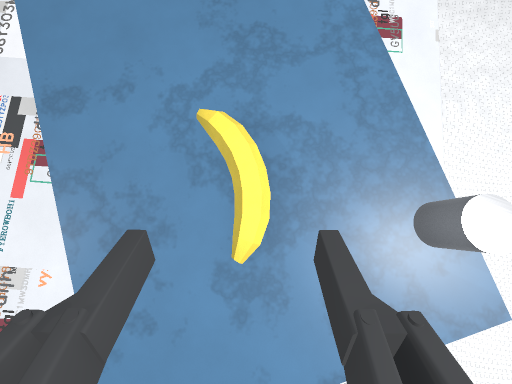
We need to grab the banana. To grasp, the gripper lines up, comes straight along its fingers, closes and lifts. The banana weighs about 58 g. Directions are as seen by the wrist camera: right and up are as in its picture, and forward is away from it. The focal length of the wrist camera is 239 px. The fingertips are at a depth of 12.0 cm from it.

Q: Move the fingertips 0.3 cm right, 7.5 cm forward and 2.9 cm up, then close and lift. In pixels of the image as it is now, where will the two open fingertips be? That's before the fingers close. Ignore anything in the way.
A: [195, 190] and [296, 190]

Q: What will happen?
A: It's held firmly, and lifts cleanly.

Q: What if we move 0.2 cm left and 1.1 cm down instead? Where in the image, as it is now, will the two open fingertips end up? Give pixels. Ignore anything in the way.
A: [147, 268] and [312, 268]

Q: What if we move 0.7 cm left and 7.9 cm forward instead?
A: [184, 224] and [284, 224]

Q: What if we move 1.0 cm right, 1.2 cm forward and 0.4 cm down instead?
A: [178, 248] and [328, 249]

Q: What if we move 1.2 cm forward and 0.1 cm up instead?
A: [160, 239] and [310, 240]

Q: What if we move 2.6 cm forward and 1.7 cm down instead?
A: [169, 264] and [305, 264]

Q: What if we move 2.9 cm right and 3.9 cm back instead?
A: [185, 271] and [428, 272]

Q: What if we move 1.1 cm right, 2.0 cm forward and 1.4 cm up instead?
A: [185, 214] and [326, 214]
